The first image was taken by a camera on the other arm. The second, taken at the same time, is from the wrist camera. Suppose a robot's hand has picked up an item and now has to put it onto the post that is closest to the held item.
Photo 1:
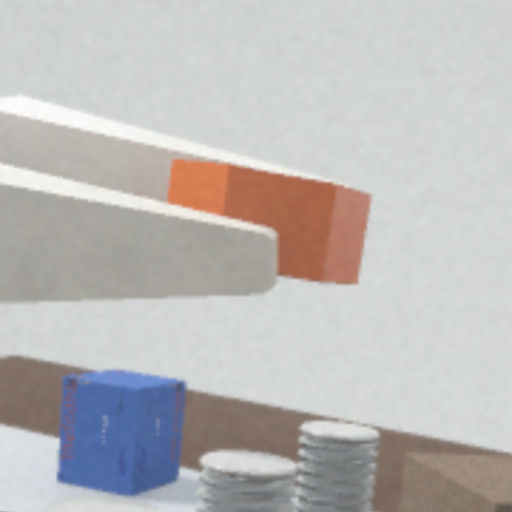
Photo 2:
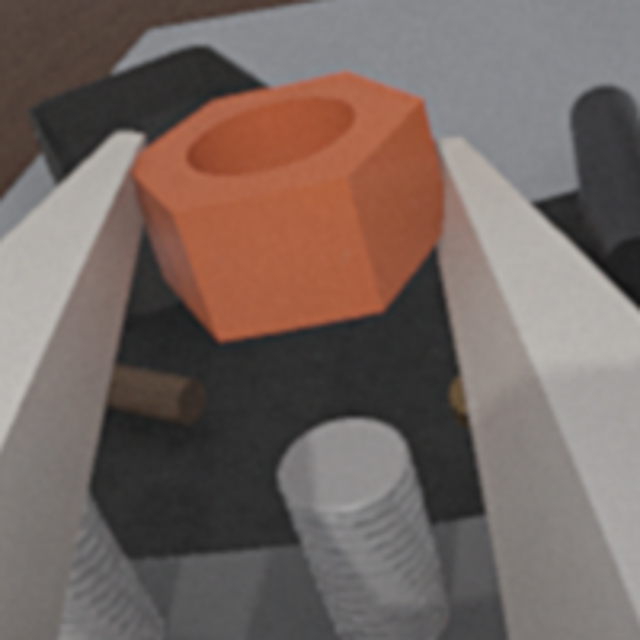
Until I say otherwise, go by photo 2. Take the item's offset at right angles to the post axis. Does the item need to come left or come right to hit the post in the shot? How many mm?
Left, 4.1 mm
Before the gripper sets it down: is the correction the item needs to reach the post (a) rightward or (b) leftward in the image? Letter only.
b
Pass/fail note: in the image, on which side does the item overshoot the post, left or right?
Right
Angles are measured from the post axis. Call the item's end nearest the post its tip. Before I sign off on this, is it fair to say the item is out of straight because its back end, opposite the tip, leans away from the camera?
Yes
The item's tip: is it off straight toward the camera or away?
Toward, by 3°.
